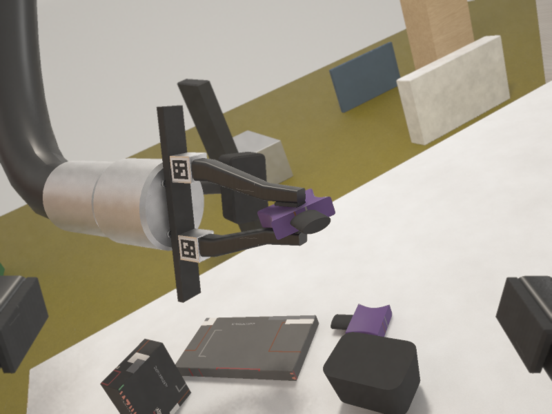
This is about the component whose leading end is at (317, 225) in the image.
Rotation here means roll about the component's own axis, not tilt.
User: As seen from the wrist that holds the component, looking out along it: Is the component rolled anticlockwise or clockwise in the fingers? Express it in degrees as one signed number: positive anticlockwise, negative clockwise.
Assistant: -16.2
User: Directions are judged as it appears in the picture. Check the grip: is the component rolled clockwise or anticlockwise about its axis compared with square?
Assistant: anticlockwise
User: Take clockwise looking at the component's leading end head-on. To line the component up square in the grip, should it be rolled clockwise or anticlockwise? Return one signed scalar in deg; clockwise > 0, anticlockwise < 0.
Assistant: 16.2
